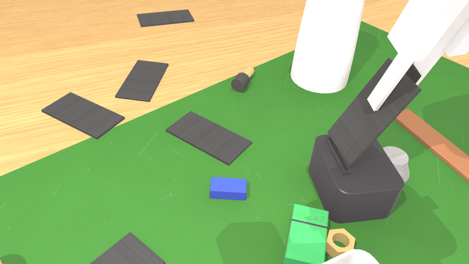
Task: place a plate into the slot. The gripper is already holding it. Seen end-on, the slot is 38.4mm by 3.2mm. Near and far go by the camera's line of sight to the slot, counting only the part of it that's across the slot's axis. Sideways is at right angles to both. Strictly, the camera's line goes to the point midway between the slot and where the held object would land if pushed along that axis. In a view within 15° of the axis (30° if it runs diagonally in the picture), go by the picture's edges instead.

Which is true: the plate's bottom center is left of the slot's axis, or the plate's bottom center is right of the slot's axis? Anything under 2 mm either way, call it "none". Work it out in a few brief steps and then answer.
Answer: Bottom at (338, 148), slot at (337, 153)
Gap along the axis ≈ 3.0 mm
Pushed straight in, it lands at (337, 151)
Its miss has a component of 0.5 px left
Scale that way ≈ 1.29 px/mm
Offset = 0.5 / 1.29 = 0.4 mm
Final answer: none
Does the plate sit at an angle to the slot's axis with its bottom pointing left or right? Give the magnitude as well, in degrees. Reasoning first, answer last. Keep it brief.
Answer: Bottom at (338, 148)
30 mm back along its center line: (362, 121)
If it were straight, that would be at (347, 119)
The difference has a component of 15.3 px right
At about 1.38 px/mm, that's 15.3 / 1.38 = 11.1 mm
Its upper end leans asin(11.1 / 30) = 22° that way, so its bottom points left
Final answer: left, 22 degrees
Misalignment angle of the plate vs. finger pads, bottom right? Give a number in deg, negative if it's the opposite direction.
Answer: -25
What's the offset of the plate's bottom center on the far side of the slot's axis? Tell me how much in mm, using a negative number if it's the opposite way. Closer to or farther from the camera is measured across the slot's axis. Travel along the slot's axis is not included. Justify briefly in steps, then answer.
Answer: Bottom at (338, 148), slot at (337, 153)
Gap along the axis ≈ 3.0 mm
Pushed straight in, it lands at (337, 151)
Its miss has a component of 1.7 px away from the camera
Scale that way ≈ 0.82 px/mm
Offset = 1.7 / 0.82 = 2.1 mm
Final answer: 2.1
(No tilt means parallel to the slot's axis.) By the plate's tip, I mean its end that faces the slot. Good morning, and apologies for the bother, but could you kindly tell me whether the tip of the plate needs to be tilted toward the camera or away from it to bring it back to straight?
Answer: Away
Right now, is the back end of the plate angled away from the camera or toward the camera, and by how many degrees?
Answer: Away from the camera, 14 degrees
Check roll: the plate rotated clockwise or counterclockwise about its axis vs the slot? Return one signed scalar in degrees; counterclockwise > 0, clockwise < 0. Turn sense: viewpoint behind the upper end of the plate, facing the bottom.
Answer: 8
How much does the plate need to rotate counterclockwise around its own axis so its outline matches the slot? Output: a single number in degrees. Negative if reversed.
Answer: -8
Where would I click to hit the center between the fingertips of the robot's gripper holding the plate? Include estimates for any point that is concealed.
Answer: (383, 103)
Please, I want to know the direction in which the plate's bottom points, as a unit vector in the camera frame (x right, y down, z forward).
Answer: [-0.47, 0.71, 0.52]
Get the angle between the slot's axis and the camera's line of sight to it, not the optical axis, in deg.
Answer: 49 degrees
